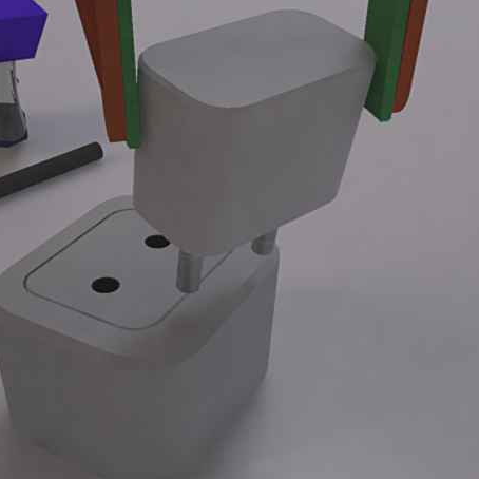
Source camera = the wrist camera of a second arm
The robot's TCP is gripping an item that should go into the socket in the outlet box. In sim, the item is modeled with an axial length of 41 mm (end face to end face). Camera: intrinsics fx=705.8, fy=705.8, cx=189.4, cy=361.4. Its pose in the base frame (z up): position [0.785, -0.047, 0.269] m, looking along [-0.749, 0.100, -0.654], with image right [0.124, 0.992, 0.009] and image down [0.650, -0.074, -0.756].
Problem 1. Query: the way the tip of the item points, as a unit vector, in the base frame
[-0.15, -0.06, -0.99]
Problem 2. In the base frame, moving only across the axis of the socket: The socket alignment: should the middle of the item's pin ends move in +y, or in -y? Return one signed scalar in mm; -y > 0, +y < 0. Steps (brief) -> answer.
Move right ≈ -18.3 mm, along [0.11, 0.99, 0.00]
Move away from the camera ≈ 9.6 mm, along [-0.99, 0.11, 0.00]
y: -18.3 × 0.99 + 9.6 × 0.11 = -17.1 mm
Answer: 17.1
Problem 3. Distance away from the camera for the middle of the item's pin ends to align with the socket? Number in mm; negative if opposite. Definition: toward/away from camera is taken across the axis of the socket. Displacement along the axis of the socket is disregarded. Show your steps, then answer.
Tip at (225, 268), socket at (132, 262)
Gap along the axis ≈ 4.9 mm
Pushed straight in, it lands at (224, 289)
Its miss has a component of 27.1 px towards the camera
Scale that way ≈ 2.82 px/mm
Offset = 27.1 / 2.82 = 9.6 mm
Answer: 9.6
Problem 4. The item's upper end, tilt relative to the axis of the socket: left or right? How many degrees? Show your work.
Tip at (225, 268)
30 mm back along its center line: (250, 124)
If it were straight, that would be at (233, 112)
The difference has a component of 15.0 px right
At about 6.24 px/mm, that's 15.0 / 6.24 = 2.4 mm
Its upper end leans asin(2.4 / 30) = 5° that way, so its tip points left
Answer: right, 5 degrees
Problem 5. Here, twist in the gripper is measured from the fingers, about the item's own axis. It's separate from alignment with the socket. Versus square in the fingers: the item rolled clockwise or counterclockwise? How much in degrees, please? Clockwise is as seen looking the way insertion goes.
counterclockwise, 28 degrees
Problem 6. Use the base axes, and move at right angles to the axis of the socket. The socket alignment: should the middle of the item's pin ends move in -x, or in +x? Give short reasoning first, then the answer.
Move right ≈ -18.3 mm, along [0.11, 0.99, 0.00]
Move away from the camera ≈ 9.6 mm, along [-0.99, 0.11, 0.00]
x: -18.3 × 0.11 + 9.6 × -0.99 = -11.5 mm
Answer: -x
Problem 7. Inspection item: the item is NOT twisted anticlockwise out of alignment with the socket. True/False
True
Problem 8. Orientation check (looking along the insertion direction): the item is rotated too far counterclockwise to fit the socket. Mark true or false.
False
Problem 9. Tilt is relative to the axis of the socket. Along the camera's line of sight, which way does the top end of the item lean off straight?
Toward the camera
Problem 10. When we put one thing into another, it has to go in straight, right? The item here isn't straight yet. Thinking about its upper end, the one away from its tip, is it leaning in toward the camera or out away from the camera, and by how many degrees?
In toward the camera, 8 degrees.
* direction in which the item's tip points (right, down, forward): [-0.09, 0.66, 0.75]
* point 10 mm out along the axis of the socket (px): (130, 218)
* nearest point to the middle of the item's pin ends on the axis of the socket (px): (131, 241)
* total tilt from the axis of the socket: 9 degrees
